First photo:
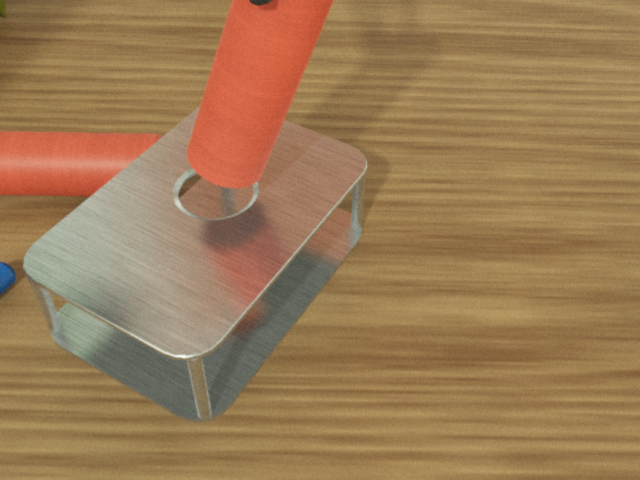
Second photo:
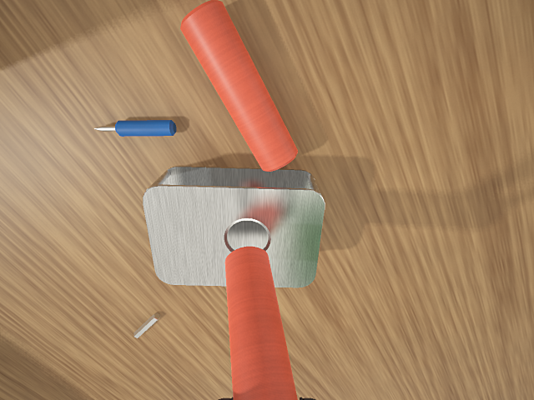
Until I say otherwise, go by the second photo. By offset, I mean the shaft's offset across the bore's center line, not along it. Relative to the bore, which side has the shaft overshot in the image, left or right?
Right
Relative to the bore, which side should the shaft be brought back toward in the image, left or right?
Left
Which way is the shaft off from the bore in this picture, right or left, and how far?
Right, 1.0 mm
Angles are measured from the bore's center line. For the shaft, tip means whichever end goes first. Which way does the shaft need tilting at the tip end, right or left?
Right
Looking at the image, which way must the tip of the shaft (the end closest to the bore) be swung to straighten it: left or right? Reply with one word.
right
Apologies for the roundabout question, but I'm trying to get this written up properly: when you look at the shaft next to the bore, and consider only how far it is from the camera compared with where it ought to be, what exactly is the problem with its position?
It's too far from the camera
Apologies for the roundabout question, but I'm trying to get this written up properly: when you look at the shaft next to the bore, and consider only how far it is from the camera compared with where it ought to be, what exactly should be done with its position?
Move it closer to the camera
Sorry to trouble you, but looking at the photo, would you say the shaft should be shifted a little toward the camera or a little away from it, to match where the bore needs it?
toward
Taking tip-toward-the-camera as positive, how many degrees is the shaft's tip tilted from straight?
16 degrees
